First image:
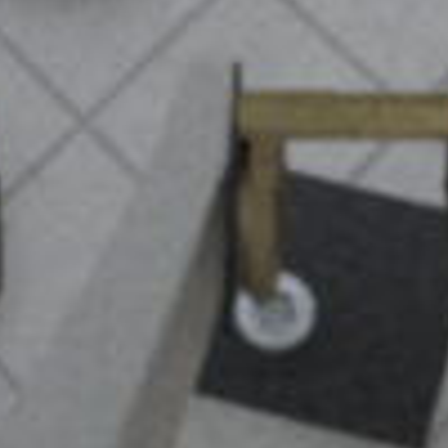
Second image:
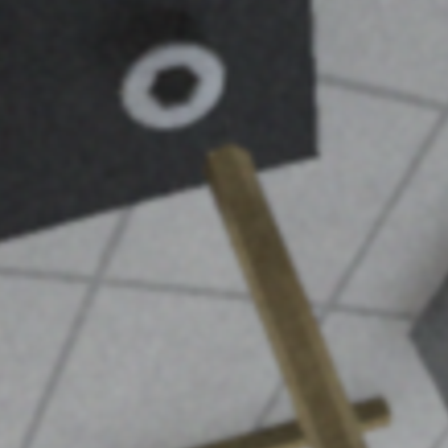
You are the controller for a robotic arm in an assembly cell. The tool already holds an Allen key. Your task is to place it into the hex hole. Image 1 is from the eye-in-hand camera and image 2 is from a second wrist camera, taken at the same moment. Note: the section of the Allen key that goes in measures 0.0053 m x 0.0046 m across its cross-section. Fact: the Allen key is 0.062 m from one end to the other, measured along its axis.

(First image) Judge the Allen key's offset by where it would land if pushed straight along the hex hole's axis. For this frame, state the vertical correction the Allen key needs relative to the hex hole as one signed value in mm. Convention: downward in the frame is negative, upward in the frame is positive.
-2.3 mm
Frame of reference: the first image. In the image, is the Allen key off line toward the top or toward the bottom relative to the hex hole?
Toward the top
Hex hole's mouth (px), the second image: (174, 87)
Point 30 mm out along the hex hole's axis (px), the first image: (265, 295)
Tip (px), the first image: (260, 288)
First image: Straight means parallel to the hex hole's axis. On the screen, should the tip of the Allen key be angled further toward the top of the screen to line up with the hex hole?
Yes
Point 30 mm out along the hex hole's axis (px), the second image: (254, 260)
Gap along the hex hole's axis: 12.1 mm
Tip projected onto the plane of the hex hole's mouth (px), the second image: (193, 95)
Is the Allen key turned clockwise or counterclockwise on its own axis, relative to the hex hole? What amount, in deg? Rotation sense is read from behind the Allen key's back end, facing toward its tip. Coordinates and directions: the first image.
14° counterclockwise
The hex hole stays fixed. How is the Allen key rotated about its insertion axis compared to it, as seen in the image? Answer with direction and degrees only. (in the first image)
counterclockwise 14 degrees
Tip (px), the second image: (223, 158)
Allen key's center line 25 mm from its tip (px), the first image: (261, 228)
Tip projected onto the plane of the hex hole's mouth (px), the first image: (264, 295)
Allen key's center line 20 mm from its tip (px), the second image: (284, 310)
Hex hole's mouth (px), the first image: (274, 310)
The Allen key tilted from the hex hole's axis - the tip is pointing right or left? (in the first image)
Left
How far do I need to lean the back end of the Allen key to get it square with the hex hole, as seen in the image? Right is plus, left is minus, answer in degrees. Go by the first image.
-3°
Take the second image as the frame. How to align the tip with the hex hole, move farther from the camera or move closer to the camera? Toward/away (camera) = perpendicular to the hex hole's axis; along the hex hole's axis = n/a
Closer
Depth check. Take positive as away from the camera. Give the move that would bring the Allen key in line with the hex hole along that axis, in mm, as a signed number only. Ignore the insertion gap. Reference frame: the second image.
-2.3
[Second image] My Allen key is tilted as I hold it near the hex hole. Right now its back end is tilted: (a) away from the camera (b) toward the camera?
a
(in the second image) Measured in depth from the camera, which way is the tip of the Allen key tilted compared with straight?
Toward the camera
